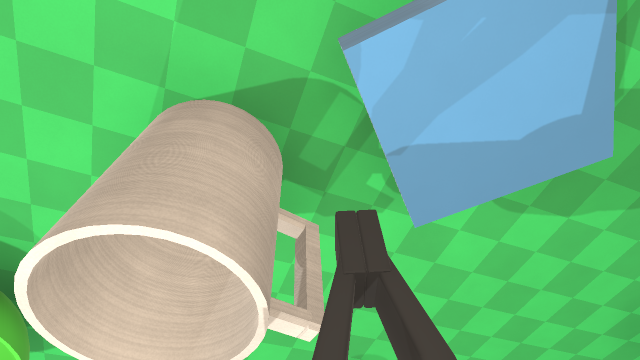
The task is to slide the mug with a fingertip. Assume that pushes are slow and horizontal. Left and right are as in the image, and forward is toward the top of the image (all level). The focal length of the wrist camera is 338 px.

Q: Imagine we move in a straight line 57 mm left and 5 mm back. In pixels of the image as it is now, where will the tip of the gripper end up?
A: (225, 241)

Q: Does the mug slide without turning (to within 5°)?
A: Yes.

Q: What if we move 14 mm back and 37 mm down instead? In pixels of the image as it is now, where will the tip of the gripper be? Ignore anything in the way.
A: (344, 203)
